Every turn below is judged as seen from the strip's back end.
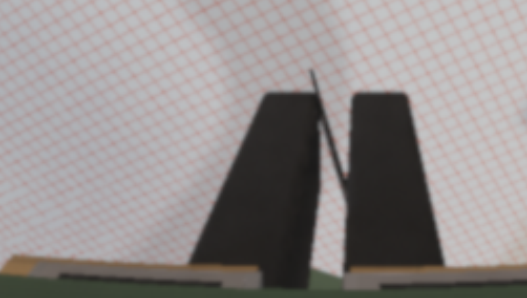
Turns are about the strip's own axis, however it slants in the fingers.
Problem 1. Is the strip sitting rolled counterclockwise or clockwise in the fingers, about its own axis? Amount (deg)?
Counterclockwise, 16.4°
